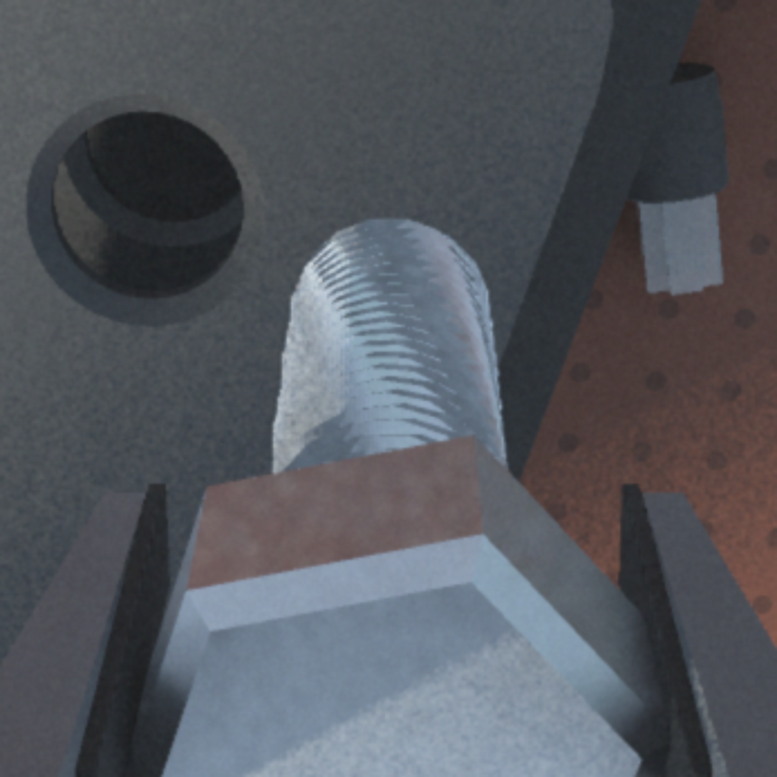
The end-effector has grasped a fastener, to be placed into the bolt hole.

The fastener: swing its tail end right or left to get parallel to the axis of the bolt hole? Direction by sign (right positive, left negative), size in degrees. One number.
0
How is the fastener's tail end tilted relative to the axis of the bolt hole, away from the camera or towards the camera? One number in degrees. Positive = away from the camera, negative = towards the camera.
-1
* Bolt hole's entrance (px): (145, 212)
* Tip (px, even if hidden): (390, 309)
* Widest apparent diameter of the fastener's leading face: 180 px
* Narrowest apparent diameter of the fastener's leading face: 172 px
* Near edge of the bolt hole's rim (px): (159, 118)
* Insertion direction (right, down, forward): [0.00, -0.40, 0.92]
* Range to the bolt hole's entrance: 21.8 cm
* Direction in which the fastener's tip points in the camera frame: [0.00, -0.38, 0.92]
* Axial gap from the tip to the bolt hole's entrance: 25 mm
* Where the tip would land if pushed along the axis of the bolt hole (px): (390, 222)
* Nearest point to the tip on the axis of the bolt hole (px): (115, 298)
